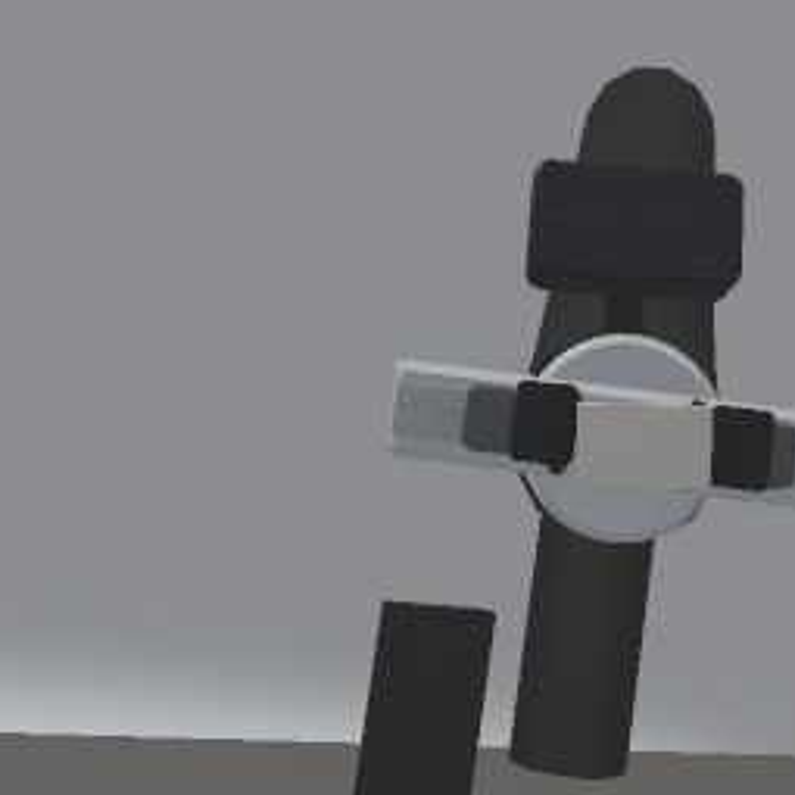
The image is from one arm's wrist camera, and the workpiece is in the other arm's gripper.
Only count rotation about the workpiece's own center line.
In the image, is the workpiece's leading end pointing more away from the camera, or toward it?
Toward
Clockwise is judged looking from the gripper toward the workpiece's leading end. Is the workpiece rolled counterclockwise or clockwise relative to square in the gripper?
Clockwise
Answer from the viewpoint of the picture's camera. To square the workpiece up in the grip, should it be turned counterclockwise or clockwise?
Clockwise
